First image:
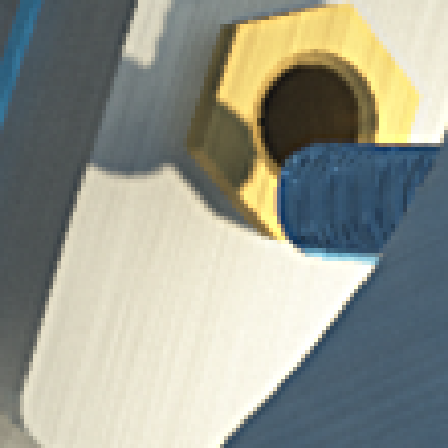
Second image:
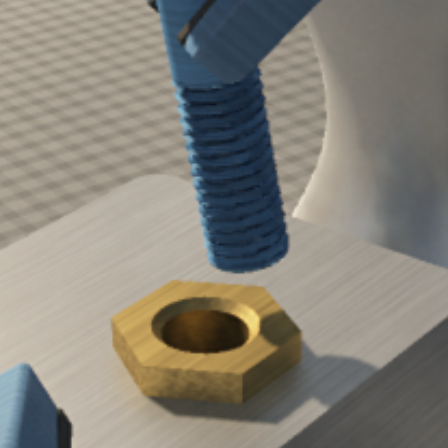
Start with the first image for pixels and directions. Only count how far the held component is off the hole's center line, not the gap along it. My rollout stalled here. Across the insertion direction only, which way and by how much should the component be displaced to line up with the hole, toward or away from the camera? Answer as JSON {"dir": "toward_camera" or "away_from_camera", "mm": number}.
{"dir": "away_from_camera", "mm": 3}
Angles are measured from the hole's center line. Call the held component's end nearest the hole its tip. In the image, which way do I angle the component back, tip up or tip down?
Tip up
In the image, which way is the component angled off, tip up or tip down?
Tip down
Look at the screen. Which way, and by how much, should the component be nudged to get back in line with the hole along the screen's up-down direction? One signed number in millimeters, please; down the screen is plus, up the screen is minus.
-8 mm
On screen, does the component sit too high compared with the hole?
No
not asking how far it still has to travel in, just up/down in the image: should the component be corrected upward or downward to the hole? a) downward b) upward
b
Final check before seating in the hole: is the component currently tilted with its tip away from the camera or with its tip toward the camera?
It is tilted with its tip 9° toward the camera.
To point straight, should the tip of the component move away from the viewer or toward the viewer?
away
